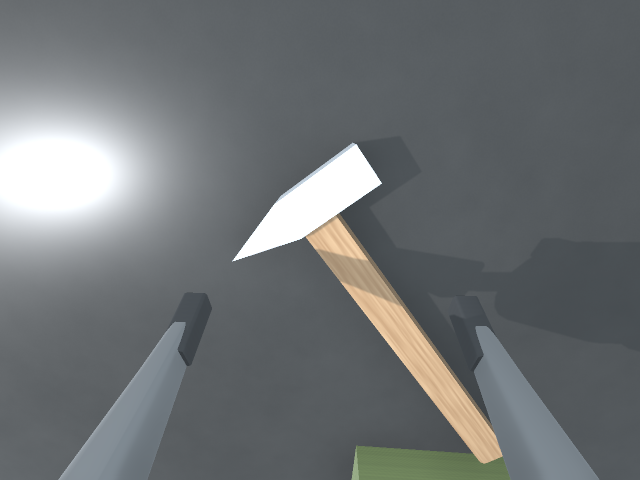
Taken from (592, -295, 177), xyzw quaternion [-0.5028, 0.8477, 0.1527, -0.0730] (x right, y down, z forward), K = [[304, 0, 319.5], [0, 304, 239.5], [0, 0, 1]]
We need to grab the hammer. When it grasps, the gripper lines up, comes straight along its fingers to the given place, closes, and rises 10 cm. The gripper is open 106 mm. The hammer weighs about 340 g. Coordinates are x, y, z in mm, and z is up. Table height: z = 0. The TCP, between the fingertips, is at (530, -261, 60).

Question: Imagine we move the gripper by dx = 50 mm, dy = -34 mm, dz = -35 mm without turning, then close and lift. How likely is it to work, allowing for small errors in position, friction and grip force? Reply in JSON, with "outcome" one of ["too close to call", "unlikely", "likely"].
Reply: {"outcome": "unlikely"}
